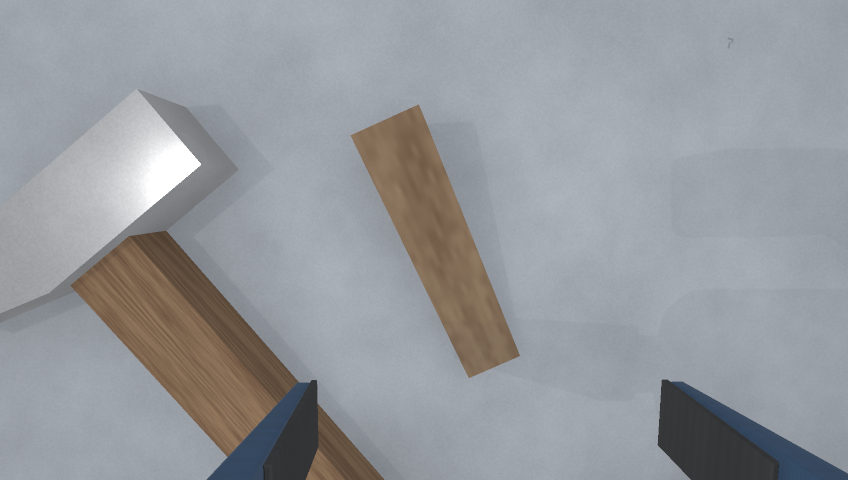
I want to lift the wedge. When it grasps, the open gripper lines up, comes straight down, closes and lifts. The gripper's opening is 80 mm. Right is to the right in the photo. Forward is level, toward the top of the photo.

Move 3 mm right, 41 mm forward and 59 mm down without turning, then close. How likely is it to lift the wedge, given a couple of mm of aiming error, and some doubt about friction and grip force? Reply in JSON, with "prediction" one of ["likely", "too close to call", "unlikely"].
{"prediction": "likely"}

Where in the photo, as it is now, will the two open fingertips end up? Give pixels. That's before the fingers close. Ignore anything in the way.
(359, 222) and (582, 222)

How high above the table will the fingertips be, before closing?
17 mm

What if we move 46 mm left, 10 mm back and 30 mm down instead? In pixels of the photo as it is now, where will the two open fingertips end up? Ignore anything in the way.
(187, 396) and (453, 395)
